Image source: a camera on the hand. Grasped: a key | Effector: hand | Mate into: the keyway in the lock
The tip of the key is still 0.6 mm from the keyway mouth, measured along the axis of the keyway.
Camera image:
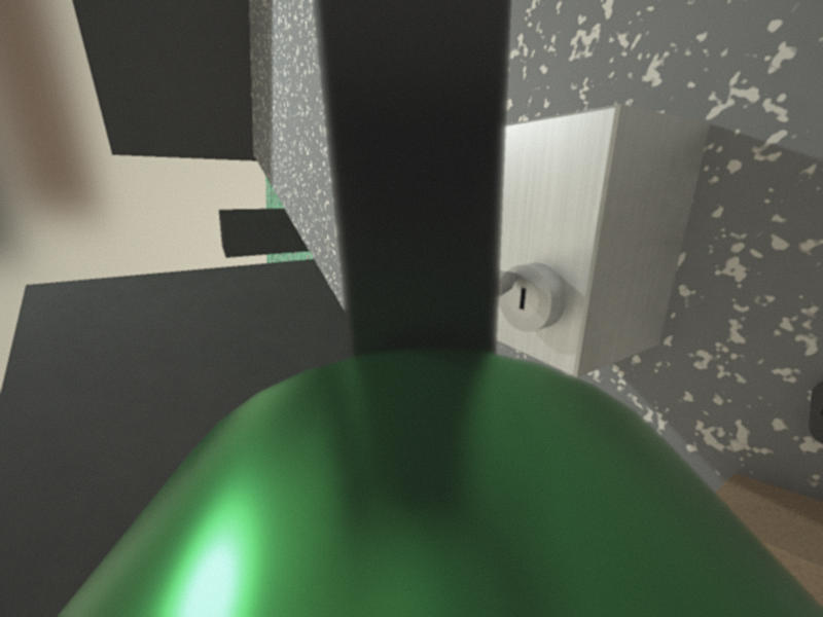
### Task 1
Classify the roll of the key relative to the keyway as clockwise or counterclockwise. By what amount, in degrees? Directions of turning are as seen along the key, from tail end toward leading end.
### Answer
clockwise, 1 degree
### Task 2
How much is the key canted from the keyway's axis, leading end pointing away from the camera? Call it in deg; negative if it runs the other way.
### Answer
6
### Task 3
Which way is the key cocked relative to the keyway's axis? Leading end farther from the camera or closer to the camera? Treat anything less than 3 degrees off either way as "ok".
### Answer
farther
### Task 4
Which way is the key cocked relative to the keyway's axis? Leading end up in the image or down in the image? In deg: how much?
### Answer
up, 15 degrees
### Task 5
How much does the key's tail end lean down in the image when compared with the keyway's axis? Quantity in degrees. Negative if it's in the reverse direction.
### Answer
15
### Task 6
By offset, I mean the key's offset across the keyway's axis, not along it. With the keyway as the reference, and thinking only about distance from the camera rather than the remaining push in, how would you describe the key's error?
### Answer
Further from the camera than the target
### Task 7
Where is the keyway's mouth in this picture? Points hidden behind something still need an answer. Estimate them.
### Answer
[522, 298]
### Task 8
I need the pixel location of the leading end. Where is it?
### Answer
[513, 275]
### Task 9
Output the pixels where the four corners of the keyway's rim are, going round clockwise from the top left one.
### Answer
[521, 287], [526, 288], [524, 310], [519, 308]
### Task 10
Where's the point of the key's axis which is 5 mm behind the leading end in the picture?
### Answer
[505, 280]
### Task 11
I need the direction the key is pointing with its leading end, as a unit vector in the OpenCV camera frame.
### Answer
[0.71, -0.40, 0.58]
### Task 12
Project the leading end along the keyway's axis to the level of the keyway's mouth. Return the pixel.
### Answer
[515, 274]
